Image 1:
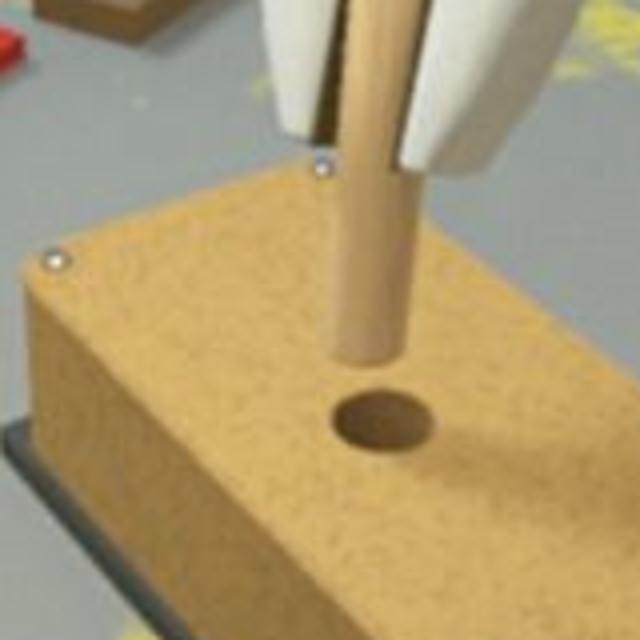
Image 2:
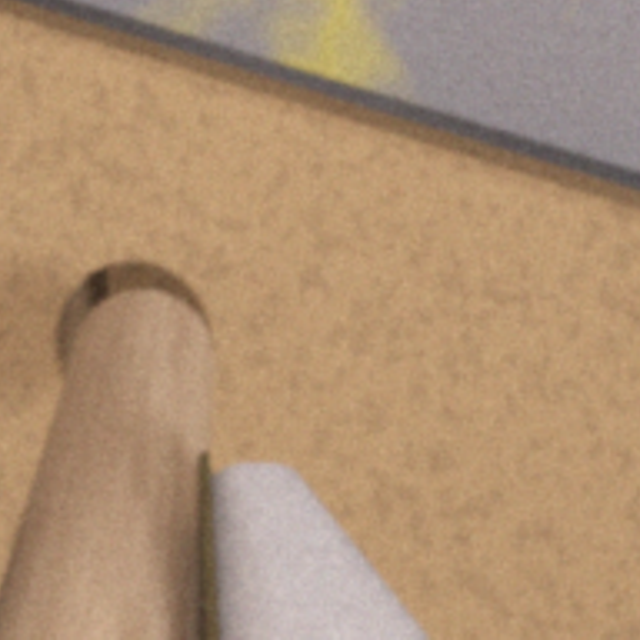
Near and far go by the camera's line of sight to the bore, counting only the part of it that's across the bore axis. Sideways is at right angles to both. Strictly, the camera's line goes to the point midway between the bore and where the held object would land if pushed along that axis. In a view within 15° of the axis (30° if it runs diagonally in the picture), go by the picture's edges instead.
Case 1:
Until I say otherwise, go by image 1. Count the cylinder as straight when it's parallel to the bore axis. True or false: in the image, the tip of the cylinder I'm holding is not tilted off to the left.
False

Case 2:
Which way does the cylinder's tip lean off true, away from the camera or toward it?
Toward

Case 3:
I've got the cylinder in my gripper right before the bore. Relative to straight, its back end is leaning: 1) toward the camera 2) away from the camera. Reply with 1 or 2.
2

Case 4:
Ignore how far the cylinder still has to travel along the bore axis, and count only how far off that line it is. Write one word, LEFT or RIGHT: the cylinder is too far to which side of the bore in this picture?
LEFT

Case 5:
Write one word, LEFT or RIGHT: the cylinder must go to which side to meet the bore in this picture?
RIGHT
